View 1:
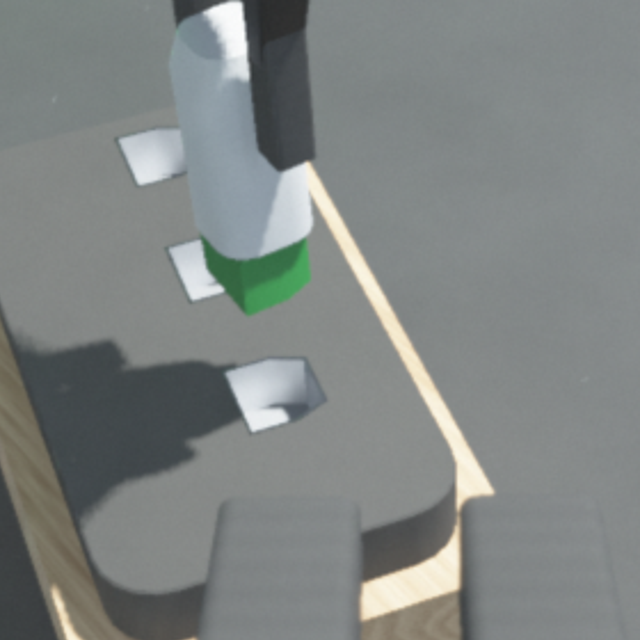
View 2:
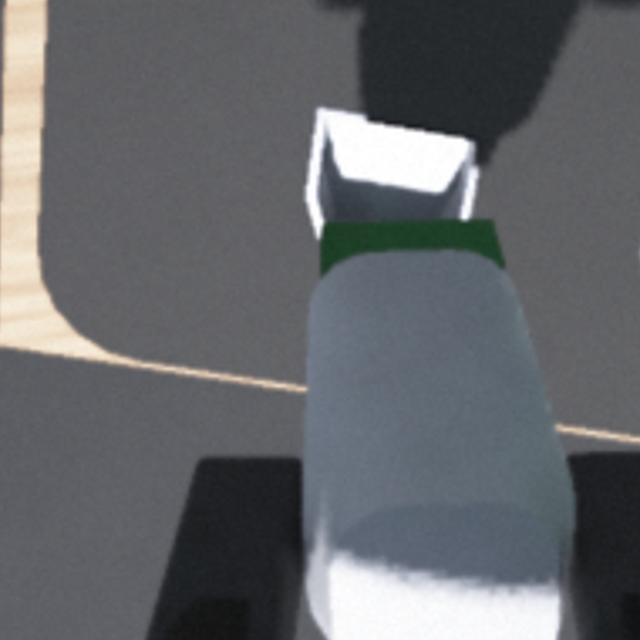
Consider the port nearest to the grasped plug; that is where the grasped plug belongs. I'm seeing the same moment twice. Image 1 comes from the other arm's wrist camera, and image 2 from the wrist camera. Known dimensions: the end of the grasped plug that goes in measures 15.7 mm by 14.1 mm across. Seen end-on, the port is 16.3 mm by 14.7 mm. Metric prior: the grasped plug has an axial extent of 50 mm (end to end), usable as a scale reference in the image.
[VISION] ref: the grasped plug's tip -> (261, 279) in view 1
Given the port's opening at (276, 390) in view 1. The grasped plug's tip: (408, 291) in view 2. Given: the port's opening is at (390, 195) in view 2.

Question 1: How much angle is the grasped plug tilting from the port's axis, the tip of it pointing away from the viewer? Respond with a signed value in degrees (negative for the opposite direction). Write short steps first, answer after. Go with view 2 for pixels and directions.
If it were straight, the grasped plug would be seen about 22° from end-on
It's seen about 23° from end-on
Its back end leans 23 - 22 = 1° away from the viewer, so its tip points toward the viewer
Final answer: -1

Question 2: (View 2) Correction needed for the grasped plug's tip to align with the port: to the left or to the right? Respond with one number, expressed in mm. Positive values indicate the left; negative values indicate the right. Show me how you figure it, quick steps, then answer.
Tip at (408, 291), port at (390, 195)
Gap along the axis ≈ 26.0 mm
Pushed straight in, it lands at (410, 201)
Its miss has a component of 20.6 px to the right
Scale that way ≈ 9.12 px/mm
Offset = 20.6 / 9.12 = 2.3 mm
Final answer: 2.3

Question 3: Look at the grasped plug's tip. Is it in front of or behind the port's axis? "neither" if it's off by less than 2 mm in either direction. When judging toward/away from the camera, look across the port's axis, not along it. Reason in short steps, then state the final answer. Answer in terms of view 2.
View 2: tip at (408, 291), port at (390, 195)
View 1: tip at (261, 279), port at (276, 390)
Let g be the gap along the axis, d the offset away from view 2's camera, and s the offset to the right in view 2
s ≈ 2.3 mm
In view 2 it looks 8.7 mm out along the axis: 0.31 g + 0.95 d - 0.02 s = 8.7
In view 1 it looks 19.8 mm out along the axis: 0.7 g + 0.25 d + 0.67 s = 19.8
Solving: g = 25.8 mm, d = 0.8 mm
Final answer: neither

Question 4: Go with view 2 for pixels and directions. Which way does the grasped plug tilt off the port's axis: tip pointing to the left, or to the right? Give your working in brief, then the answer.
Tip at (408, 291)
50 mm back along its center line: (445, 597)
If it were straight, that would be at (399, 591)
The difference has a component of 46.3 px to the right
At about 15.85 px/mm, that's 46.3 / 15.85 = 2.9 mm
Its back end leans asin(2.9 / 50) = 3° that way, so its tip points to the left
Final answer: left

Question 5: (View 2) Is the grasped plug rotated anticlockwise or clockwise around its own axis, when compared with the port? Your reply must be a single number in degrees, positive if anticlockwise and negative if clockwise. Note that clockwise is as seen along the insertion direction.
10

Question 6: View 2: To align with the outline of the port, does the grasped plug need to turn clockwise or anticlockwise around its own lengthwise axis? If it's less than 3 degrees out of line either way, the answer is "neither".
clockwise
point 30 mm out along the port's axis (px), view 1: (262, 271)
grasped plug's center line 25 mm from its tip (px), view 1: (245, 163)
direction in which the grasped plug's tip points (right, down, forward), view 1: [0.04, 0.68, 0.73]
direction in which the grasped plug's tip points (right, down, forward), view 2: [-0.07, -0.49, 0.87]
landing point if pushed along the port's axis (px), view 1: (273, 381)

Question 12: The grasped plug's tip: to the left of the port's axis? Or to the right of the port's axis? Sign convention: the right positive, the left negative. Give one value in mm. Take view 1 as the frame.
-0.2
